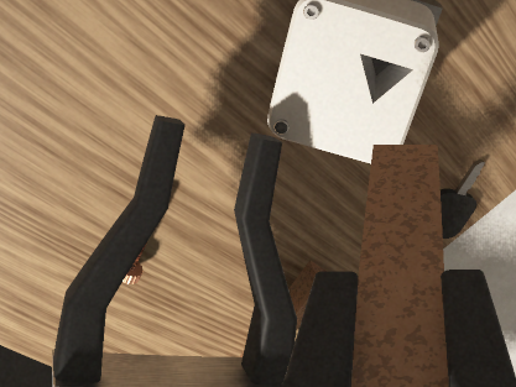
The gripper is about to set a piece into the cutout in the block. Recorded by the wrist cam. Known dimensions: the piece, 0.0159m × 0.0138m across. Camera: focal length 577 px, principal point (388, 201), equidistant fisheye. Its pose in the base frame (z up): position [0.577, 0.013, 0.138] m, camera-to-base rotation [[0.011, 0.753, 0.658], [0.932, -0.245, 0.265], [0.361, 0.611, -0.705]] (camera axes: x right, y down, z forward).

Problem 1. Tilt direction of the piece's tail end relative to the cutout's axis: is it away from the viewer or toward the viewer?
Away
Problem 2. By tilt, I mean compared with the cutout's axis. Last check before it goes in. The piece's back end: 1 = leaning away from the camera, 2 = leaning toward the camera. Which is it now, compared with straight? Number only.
1
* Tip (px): (405, 159)
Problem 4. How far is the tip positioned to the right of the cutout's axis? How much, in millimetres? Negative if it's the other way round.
8
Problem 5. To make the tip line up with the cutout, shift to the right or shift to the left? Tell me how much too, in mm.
Left, 8 mm
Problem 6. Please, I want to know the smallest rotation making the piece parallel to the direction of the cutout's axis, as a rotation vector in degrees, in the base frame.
[-1, -3, -2]
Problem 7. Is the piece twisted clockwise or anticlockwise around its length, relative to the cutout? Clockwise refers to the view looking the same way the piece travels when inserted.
Anticlockwise
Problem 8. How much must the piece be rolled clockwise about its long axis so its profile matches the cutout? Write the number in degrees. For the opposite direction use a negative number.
19
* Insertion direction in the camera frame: [0.02, -0.55, 0.83]
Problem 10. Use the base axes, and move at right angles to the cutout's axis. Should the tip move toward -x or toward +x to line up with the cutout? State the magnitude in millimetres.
-x, 7 mm
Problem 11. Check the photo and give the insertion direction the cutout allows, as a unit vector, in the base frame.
[0.13, 0.38, -0.92]
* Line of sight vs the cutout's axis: 21 deg
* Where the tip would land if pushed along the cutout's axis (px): (405, 95)
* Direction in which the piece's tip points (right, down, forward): [0.04, -0.61, 0.79]
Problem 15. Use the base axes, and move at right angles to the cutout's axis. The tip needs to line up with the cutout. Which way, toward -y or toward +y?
-y
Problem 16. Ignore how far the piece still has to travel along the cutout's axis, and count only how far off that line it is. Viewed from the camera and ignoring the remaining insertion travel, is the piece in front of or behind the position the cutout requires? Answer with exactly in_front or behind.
behind
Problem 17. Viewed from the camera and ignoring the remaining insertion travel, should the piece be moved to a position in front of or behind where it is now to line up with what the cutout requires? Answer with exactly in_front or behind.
in_front
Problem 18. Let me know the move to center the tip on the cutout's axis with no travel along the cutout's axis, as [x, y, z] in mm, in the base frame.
[-6.7, -6.4, -3.6]
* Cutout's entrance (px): (382, 75)
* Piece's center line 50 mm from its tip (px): (401, 308)
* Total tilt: 4 deg
